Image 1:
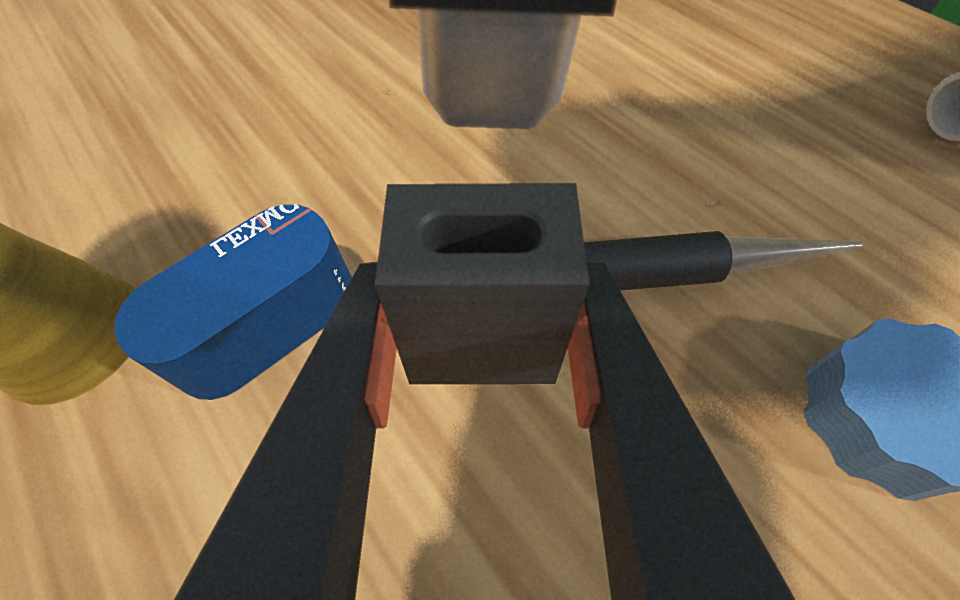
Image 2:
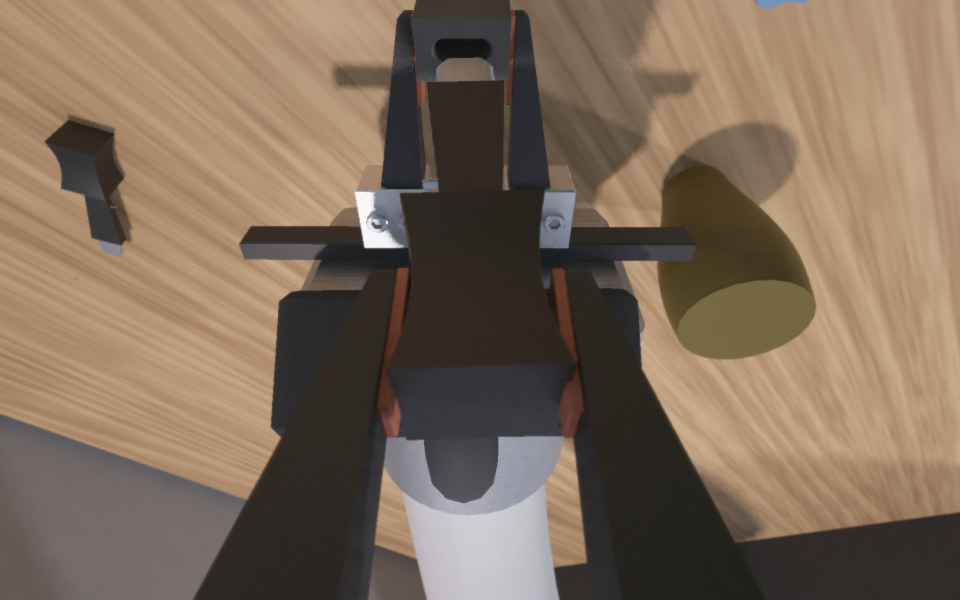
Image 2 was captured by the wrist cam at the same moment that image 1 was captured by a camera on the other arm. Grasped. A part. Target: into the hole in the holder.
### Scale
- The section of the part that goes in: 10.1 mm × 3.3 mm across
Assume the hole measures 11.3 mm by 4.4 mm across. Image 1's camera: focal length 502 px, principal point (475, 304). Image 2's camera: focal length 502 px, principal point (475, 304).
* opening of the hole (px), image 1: (481, 230)
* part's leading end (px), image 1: (490, 115)
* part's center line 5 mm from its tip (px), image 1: (495, 57)
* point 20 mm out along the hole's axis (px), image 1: (480, 15)
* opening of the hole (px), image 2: (462, 51)
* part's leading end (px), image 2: (464, 64)
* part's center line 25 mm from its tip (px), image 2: (468, 151)
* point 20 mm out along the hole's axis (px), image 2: (459, 102)
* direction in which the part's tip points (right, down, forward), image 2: [-0.04, -0.80, 0.60]
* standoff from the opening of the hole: 11 mm
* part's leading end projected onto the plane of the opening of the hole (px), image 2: (465, 39)
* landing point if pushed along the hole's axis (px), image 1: (489, 211)
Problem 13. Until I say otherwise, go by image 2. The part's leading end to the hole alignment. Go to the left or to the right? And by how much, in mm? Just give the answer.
1 mm left
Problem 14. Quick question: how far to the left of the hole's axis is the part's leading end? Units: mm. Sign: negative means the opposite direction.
-1
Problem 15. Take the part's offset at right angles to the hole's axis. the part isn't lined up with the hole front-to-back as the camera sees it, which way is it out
forward, toward the camera
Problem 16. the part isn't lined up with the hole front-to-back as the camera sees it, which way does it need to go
back, away from the camera
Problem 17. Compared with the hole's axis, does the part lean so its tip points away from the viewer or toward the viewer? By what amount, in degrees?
3.3° toward
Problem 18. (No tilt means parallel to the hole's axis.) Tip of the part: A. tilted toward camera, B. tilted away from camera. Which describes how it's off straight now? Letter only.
A
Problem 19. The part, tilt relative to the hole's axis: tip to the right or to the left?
left
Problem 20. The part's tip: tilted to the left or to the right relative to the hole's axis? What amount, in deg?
3.1° left
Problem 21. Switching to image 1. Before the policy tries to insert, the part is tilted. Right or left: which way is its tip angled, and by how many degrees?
Left, 2.8 degrees
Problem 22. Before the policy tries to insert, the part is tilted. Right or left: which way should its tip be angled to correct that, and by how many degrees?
Right, 2.8 degrees
